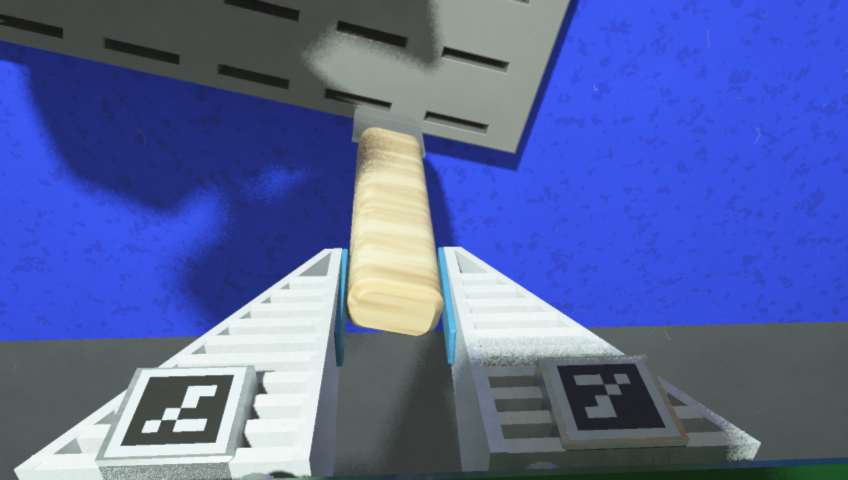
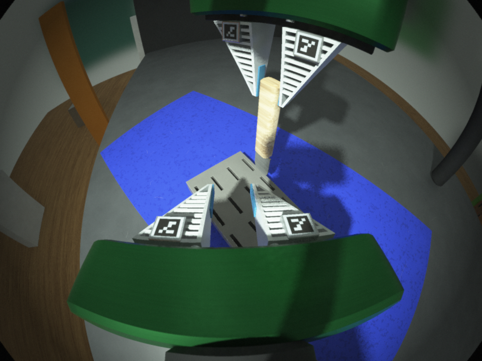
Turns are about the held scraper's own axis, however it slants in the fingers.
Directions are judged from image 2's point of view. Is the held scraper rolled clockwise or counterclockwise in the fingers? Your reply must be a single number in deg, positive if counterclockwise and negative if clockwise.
-15

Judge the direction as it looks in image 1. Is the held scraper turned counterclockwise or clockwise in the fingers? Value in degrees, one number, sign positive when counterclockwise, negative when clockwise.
-15
